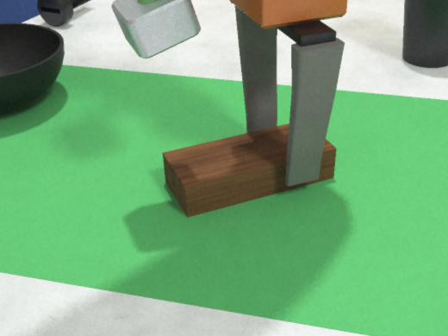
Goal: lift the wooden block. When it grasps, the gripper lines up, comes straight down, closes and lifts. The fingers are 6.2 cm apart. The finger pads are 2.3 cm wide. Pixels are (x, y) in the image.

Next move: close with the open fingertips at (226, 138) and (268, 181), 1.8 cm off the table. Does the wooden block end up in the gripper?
Yes.
